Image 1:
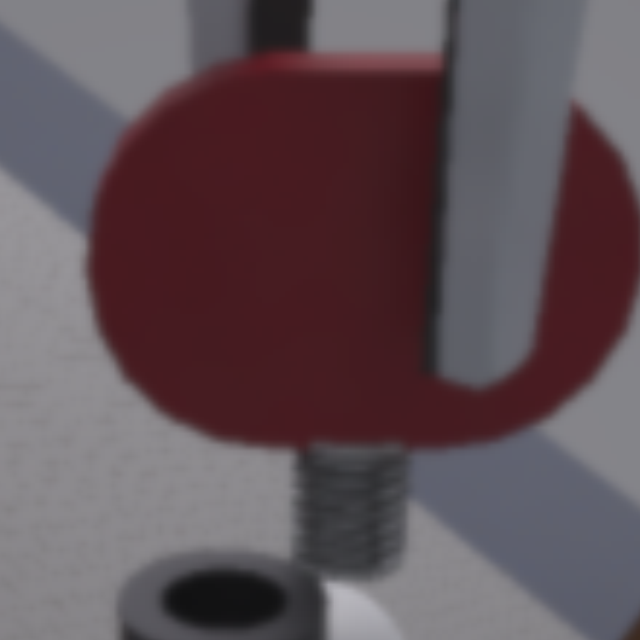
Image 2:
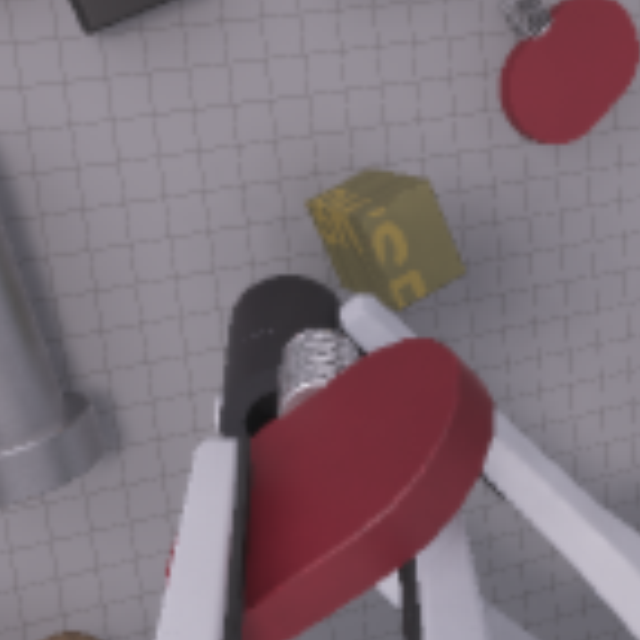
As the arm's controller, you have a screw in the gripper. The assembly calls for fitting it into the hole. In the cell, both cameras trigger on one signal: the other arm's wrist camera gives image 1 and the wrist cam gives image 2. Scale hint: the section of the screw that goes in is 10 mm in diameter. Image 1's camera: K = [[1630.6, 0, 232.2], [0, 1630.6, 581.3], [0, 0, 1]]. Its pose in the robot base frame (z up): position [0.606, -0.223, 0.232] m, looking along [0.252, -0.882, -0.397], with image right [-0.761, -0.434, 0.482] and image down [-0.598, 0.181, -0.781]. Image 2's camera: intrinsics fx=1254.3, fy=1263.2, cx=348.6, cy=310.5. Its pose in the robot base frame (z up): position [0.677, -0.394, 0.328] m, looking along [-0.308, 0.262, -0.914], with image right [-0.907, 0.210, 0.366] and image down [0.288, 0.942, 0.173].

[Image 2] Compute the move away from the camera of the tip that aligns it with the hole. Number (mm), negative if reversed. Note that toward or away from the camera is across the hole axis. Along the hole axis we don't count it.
11
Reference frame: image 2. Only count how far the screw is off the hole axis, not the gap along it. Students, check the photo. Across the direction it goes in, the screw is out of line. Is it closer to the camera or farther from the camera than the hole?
Closer
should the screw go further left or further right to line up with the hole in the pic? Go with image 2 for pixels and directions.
further left
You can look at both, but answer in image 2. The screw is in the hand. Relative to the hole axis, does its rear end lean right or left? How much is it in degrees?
0°
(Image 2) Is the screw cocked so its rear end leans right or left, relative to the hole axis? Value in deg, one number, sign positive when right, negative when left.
0
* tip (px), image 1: (347, 556)
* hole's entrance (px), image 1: (223, 598)
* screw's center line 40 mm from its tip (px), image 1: (372, 63)
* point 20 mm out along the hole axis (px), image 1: (226, 367)
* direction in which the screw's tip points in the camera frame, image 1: [-0.01, 0.87, 0.49]
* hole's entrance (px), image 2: (285, 423)
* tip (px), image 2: (320, 360)
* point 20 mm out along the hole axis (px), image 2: (282, 526)
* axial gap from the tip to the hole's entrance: 1 mm
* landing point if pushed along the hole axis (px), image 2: (320, 355)
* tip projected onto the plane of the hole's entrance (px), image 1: (346, 569)
